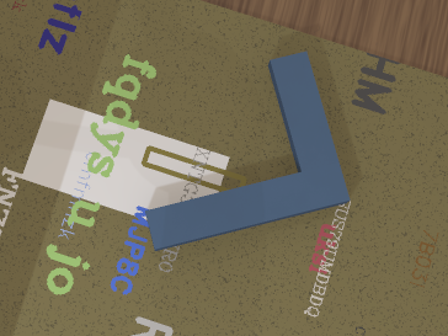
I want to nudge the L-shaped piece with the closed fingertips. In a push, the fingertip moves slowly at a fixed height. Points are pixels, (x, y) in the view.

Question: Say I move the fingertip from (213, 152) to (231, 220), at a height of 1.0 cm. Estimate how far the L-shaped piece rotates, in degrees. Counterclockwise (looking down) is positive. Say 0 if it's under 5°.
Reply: 19
